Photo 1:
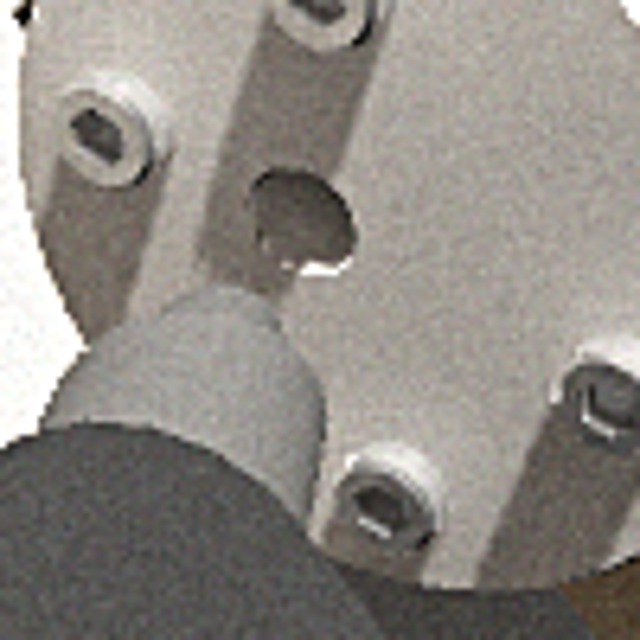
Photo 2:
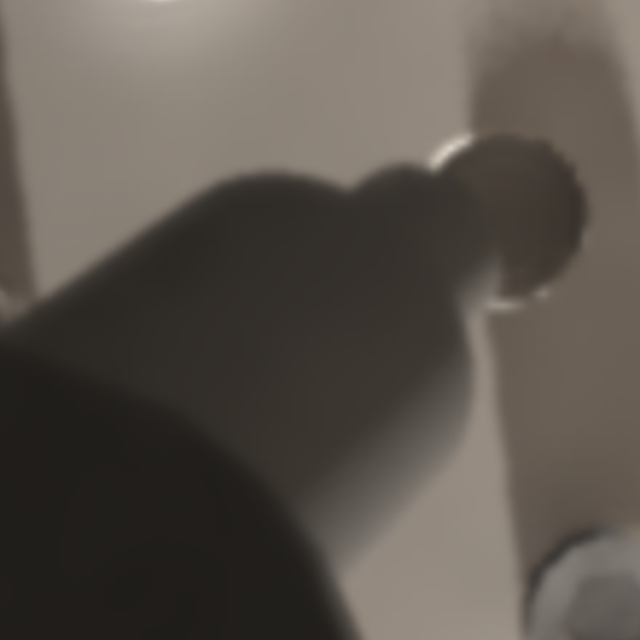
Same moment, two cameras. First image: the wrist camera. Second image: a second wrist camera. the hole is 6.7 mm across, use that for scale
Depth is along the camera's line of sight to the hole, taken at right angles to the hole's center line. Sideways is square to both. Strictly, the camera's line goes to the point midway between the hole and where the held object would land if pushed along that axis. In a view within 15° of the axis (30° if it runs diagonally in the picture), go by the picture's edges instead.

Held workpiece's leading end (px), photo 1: (218,336)
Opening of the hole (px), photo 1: (301,222)
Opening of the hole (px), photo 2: (499,218)
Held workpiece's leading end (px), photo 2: (424,243)
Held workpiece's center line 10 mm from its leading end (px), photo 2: (260,385)
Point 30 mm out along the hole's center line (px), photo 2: (403,413)
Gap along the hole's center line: 0.91 cm
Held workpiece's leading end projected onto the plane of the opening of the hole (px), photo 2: (452,201)
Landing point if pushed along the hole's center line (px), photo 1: (323,249)
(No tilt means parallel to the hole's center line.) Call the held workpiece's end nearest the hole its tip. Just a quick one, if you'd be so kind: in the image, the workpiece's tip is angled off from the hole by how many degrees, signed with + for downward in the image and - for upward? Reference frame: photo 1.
-18°
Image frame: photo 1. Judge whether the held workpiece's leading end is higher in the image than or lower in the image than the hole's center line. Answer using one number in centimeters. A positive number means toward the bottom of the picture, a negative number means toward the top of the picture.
0.20
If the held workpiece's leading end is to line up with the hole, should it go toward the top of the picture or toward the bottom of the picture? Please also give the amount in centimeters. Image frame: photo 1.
Up, 0.20 cm
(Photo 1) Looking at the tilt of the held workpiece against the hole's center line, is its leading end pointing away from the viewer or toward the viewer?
Away
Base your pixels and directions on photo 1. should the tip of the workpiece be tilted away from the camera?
no
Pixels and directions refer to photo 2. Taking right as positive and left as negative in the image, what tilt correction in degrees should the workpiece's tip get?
-23°
